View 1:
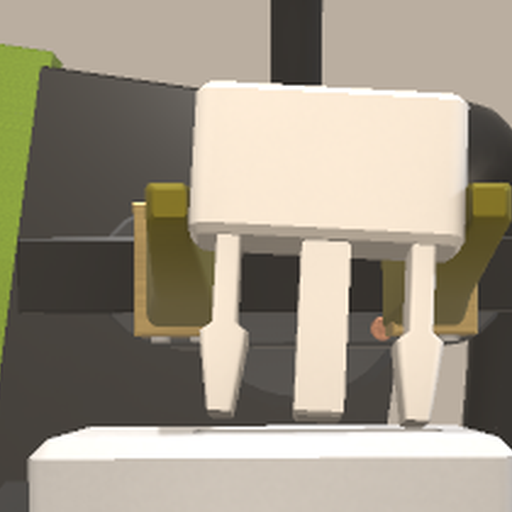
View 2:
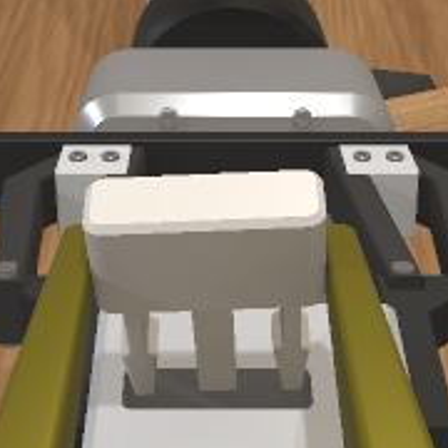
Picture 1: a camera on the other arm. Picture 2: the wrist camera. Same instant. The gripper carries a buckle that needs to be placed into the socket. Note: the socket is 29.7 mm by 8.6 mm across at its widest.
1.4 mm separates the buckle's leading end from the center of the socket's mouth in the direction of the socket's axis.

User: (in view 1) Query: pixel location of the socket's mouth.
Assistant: x=317, y=430

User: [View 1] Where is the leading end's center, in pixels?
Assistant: x=317, y=419

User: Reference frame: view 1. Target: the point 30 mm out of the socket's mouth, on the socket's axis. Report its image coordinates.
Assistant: x=316, y=179

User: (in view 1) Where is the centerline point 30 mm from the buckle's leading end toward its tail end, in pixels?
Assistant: x=328, y=174

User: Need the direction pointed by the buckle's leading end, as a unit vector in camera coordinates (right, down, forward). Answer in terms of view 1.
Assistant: [-0.05, 0.99, -0.13]

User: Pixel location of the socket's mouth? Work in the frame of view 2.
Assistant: x=217, y=388

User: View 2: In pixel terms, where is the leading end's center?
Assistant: x=218, y=371

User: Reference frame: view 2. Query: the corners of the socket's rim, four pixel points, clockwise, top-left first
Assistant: x=124, y=368, x=309, y=368, x=314, y=409, x=120, y=409

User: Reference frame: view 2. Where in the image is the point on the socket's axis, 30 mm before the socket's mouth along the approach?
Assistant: x=218, y=237

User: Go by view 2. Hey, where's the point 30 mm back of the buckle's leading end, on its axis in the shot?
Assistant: x=207, y=243

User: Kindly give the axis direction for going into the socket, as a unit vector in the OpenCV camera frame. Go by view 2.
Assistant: [0.00, 0.86, 0.50]

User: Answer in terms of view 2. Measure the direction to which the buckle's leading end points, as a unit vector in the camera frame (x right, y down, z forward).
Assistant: [0.06, 0.77, 0.63]

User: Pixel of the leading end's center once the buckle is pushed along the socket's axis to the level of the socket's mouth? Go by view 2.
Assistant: x=217, y=378

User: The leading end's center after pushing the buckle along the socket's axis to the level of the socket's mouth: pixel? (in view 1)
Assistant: x=317, y=431

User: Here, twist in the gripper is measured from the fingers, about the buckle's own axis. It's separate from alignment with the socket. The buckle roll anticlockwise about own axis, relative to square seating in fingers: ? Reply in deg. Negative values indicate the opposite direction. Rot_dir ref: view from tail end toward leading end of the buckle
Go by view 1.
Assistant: 0

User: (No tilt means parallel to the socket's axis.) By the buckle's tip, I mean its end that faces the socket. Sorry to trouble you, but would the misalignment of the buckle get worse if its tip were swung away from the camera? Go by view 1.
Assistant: No

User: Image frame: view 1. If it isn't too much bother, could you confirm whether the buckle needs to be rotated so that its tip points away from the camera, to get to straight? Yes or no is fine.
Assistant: Yes

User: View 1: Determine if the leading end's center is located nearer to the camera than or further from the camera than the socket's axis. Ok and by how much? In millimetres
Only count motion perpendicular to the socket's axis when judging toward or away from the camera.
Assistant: nearer, 2 mm

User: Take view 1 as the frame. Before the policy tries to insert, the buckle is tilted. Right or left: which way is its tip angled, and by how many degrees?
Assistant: Left, 3 degrees
